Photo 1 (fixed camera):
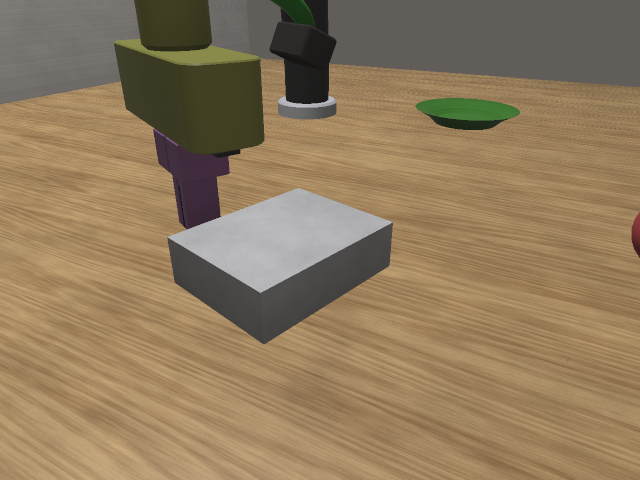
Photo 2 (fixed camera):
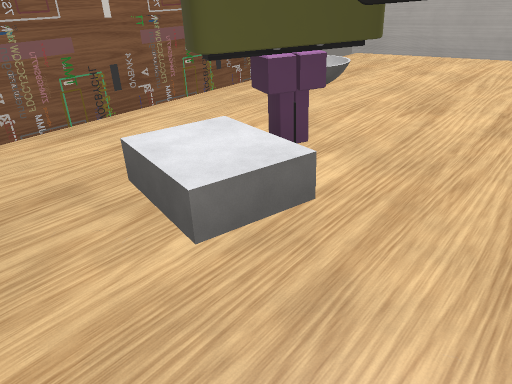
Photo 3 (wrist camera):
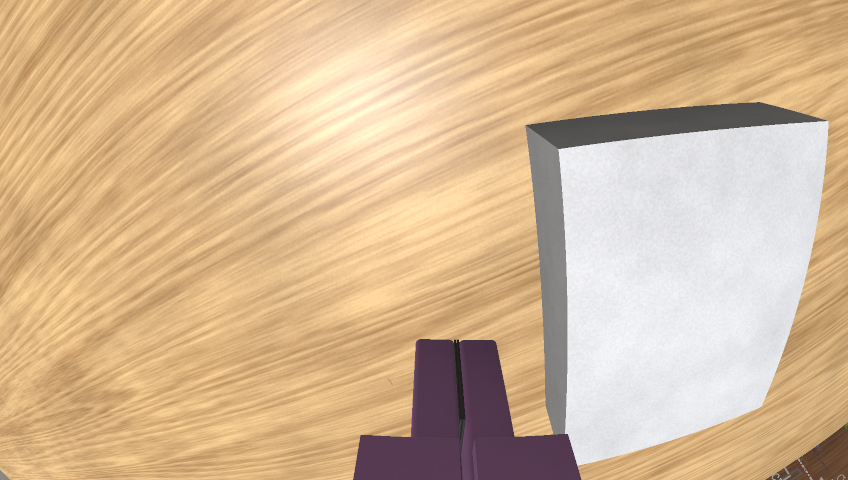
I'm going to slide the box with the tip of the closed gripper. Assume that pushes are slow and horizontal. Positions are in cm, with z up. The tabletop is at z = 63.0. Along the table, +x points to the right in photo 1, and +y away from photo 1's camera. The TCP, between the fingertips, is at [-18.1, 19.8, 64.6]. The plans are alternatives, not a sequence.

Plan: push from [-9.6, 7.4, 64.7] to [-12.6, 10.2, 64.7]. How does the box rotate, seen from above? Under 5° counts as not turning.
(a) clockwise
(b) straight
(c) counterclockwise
a

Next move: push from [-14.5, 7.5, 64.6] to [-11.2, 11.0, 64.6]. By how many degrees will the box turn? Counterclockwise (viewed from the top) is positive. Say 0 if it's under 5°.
15

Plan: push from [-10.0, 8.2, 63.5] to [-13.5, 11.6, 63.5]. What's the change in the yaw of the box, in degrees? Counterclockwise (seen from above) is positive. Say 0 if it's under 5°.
-28
